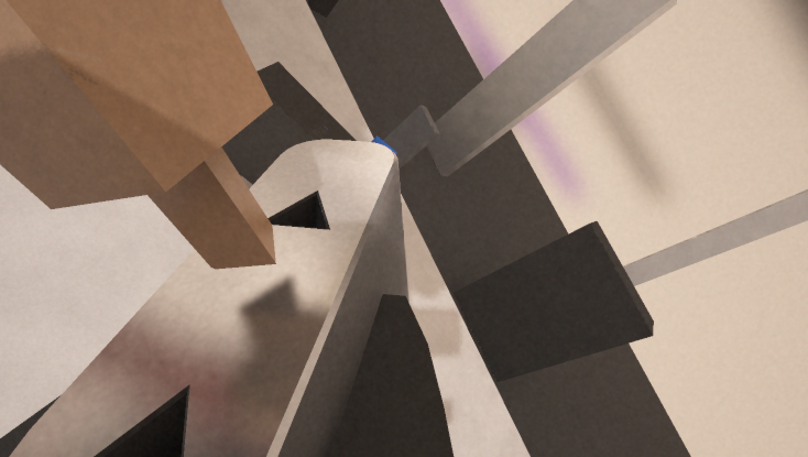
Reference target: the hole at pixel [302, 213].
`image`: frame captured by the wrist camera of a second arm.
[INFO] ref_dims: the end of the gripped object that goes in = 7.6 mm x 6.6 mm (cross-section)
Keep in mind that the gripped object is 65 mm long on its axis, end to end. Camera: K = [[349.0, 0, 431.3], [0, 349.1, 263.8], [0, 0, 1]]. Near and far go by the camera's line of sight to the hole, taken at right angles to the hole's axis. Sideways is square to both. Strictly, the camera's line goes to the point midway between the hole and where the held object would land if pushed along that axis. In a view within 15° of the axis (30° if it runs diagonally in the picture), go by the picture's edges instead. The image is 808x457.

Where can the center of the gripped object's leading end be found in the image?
(255, 252)

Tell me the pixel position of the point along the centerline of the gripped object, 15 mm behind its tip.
(147, 107)

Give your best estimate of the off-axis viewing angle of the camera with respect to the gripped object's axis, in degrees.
62

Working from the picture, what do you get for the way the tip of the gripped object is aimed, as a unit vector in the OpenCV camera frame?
[0.21, 0.72, 0.66]

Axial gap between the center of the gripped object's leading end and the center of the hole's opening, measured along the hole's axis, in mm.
3.8 mm

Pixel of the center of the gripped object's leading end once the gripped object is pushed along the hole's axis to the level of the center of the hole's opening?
(267, 277)

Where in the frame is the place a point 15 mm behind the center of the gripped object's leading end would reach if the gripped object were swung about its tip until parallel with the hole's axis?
(181, 105)

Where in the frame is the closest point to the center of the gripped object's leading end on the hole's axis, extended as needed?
(294, 189)

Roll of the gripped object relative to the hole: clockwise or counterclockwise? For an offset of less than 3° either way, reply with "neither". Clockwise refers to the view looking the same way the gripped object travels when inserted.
neither

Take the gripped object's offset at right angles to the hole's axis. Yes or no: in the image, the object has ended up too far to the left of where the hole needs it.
Yes

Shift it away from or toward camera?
Away

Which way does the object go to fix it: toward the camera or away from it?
Away from the camera, 10.0 mm.

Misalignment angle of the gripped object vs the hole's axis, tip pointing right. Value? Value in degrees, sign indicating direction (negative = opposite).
9

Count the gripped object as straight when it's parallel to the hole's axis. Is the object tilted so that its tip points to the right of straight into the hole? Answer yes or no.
yes

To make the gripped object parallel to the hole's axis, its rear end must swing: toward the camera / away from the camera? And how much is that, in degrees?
8° toward
